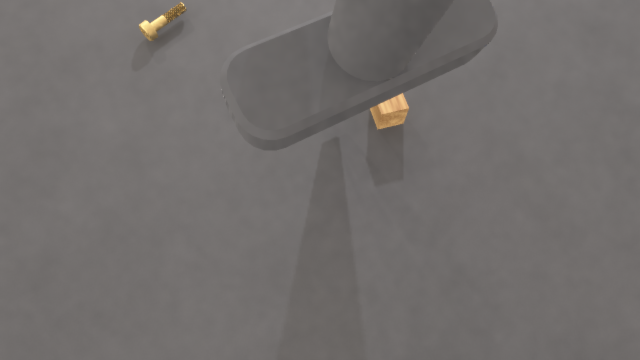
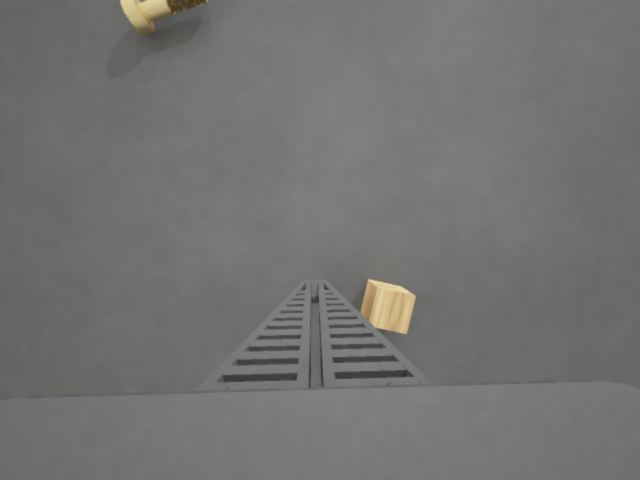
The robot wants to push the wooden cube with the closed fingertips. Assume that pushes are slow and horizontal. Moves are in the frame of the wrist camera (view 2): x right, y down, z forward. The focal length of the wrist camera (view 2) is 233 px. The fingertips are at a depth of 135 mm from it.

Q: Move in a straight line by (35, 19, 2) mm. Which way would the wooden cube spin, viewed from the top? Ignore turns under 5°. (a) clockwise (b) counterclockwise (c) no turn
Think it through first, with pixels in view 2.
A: The push goes from (314, 282) to (375, 313).
In view 2, it goes mostly right.
The center of mass is at (386, 304).
The push's line passes below the center of mass.
Pushing right, below the center of mass, turns it counterclockwise.
Answer: b

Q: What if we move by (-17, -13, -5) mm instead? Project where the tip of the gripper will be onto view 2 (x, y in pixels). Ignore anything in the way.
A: (283, 260)

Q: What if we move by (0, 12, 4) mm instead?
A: (314, 301)

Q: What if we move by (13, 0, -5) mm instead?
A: (337, 284)

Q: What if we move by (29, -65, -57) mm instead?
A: (396, 117)
